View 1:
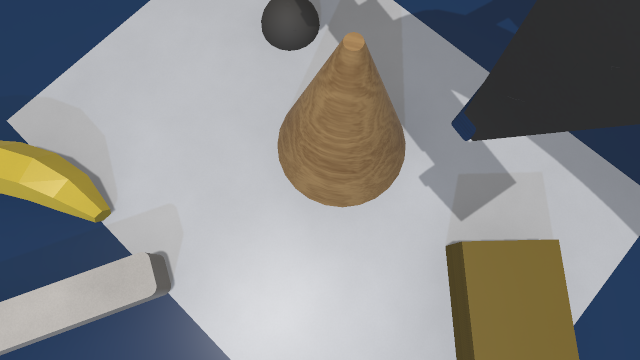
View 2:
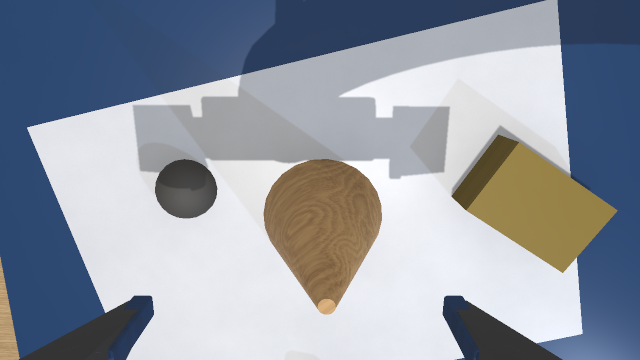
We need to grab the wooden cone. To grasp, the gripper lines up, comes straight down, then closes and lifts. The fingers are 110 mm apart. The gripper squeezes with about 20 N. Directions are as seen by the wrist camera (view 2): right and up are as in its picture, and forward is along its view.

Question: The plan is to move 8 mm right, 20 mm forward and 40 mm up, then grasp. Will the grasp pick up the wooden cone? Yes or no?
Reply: No

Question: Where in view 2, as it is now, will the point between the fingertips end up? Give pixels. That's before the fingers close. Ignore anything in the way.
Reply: [319, 198]

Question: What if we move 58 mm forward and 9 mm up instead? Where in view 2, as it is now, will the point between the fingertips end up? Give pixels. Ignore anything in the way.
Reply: [304, 254]

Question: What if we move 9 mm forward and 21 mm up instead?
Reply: [299, 245]

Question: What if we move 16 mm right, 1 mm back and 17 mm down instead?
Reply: [342, 351]

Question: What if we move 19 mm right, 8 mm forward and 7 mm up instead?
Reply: [348, 282]

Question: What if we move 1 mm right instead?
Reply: [302, 305]

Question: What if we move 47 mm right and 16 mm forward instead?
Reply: [413, 293]

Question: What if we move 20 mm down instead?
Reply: [298, 357]

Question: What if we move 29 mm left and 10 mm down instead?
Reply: [222, 330]
